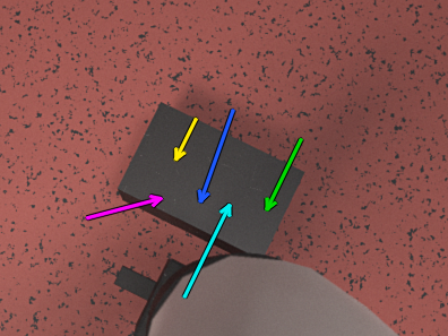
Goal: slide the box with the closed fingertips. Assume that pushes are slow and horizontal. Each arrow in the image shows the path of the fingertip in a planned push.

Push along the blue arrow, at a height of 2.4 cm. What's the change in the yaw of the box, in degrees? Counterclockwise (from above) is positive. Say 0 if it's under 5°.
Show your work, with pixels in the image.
The push goes from (232, 110) to (200, 200).
In the image, it goes mostly down.
The center of mass is at (205, 187).
The push's line passes through the center of mass.
Pushing down, through the center of mass, slides it with almost no turn.
Answer: 0
